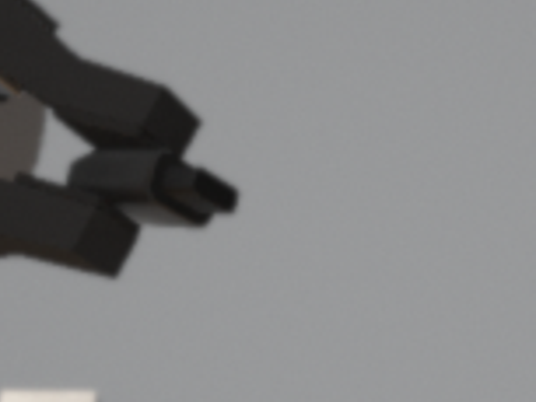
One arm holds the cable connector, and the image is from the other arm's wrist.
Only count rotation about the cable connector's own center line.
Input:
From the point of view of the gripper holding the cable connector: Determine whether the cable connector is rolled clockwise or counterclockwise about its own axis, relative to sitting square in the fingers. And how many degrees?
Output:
Clockwise, 8 deg
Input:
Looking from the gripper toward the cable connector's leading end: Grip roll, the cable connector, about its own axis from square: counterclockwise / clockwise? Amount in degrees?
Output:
Clockwise, 8 deg
